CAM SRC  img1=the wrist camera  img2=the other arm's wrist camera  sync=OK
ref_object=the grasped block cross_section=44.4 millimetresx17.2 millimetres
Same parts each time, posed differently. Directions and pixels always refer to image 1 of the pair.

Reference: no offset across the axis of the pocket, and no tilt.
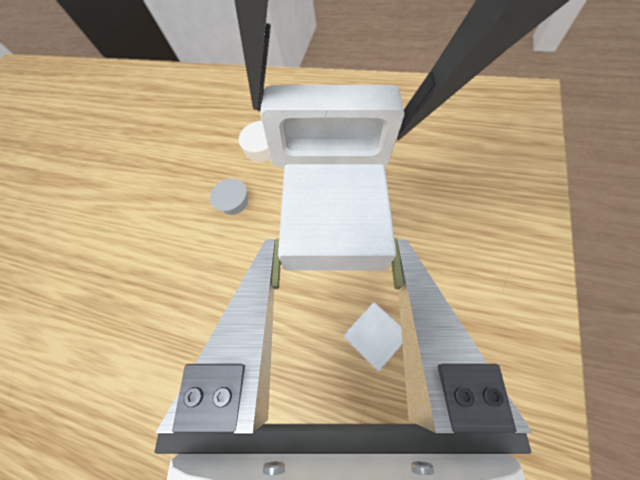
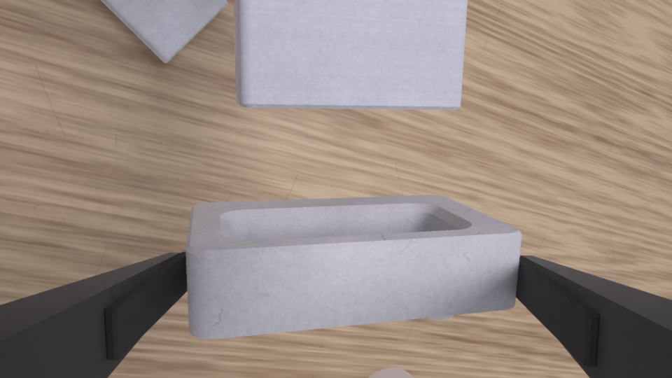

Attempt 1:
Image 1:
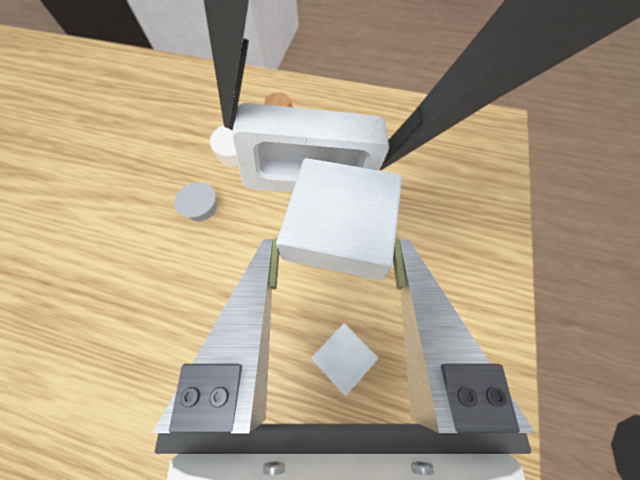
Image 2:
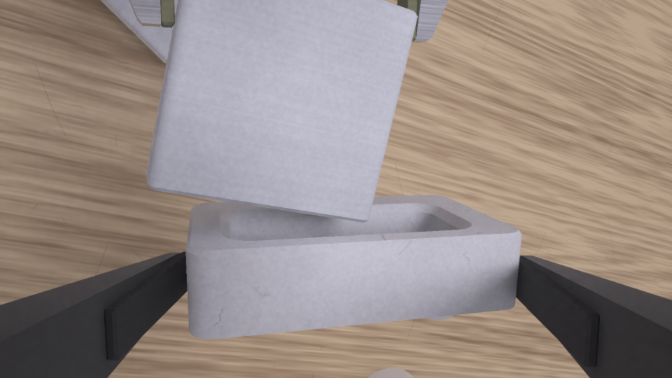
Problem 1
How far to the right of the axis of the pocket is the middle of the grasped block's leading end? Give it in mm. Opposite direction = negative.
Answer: +17.8
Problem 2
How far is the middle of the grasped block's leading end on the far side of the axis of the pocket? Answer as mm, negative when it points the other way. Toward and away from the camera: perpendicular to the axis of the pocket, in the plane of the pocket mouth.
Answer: +3.6
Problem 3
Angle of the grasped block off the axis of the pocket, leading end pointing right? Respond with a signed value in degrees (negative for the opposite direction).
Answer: +12
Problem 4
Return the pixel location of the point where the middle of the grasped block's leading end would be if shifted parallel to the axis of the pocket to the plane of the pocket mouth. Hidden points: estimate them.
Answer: (349, 169)

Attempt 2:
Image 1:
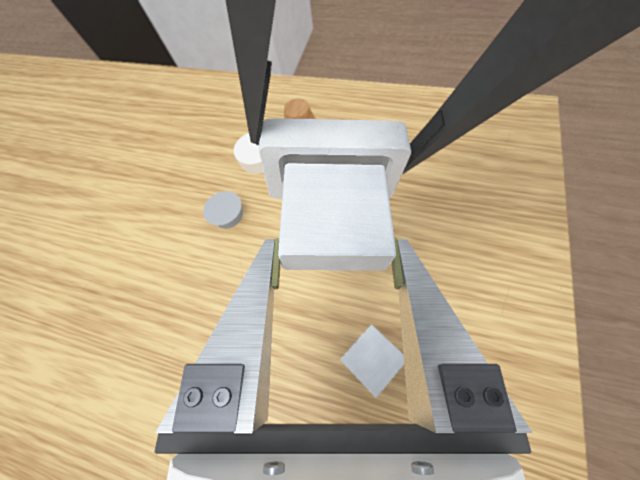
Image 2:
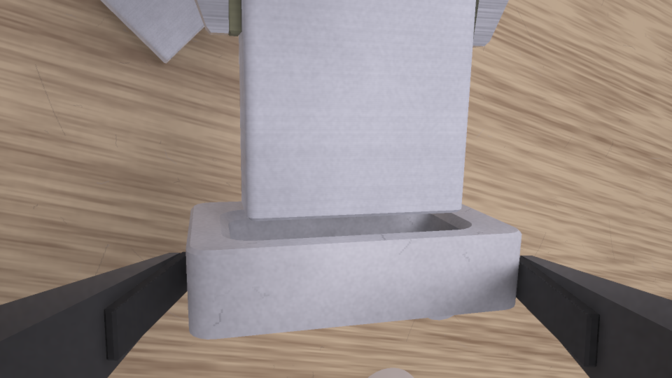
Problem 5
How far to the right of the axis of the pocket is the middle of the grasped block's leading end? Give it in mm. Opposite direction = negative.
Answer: -0.5
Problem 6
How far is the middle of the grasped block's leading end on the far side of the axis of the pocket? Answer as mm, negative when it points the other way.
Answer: -2.0
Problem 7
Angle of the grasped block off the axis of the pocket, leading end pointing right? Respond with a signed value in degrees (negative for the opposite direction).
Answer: 0
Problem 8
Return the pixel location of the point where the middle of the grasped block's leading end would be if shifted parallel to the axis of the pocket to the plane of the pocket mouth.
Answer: (333, 170)
